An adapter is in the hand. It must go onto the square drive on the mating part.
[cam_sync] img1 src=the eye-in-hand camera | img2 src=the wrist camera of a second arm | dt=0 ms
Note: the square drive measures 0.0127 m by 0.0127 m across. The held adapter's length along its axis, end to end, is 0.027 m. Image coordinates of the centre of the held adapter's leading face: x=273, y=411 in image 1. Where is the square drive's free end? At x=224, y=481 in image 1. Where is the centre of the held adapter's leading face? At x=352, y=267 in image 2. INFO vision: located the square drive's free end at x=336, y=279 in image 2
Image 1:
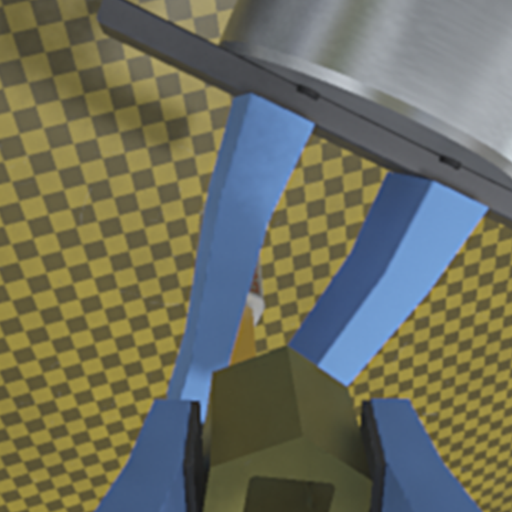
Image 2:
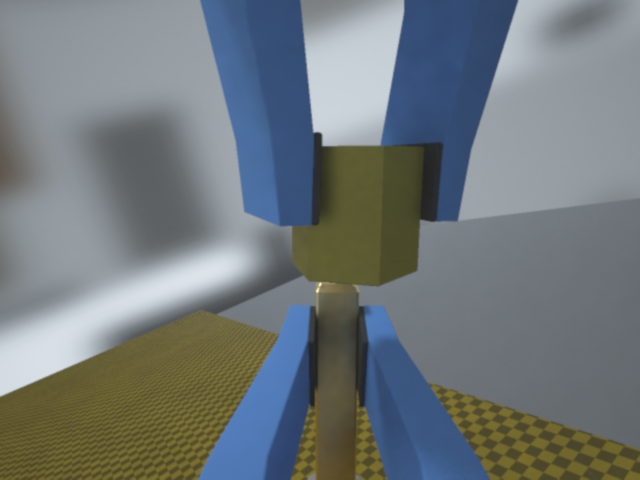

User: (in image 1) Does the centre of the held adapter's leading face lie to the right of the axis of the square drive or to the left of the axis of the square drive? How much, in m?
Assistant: 0.0103 m right
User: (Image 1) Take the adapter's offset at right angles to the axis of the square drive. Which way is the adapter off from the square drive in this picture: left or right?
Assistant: right
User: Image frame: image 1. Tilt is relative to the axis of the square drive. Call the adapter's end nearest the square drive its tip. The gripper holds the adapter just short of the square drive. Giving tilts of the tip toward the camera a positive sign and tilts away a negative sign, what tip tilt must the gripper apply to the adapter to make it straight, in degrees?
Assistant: +2°
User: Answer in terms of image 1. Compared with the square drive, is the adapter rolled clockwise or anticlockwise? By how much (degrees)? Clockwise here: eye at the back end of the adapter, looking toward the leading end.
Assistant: 17 degrees anticlockwise
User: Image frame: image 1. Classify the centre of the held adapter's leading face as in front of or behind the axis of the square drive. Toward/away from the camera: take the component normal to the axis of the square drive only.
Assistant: in front
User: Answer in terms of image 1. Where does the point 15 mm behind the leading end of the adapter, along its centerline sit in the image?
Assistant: x=280, y=463
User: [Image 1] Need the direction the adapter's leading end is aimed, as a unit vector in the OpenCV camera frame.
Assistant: [-0.02, -0.43, 0.90]
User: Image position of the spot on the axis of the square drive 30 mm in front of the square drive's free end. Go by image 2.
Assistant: x=337, y=179
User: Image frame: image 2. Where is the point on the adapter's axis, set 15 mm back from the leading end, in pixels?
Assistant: x=353, y=202
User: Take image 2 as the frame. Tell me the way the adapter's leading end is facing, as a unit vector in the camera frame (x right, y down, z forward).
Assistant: [0.00, 0.98, 0.20]
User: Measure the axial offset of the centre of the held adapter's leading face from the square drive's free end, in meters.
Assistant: 0.0105
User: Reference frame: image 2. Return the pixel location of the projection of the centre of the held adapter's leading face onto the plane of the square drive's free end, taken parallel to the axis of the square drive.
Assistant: x=352, y=311
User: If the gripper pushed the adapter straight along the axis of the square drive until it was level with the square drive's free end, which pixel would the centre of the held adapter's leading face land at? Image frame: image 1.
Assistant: x=271, y=379
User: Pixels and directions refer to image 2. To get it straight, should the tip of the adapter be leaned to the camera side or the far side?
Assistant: Lean it 2° to the camera side.
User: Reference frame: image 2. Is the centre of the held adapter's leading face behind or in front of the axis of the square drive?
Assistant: in front
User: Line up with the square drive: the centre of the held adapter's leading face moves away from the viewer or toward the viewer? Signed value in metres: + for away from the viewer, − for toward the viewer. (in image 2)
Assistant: 0.0277
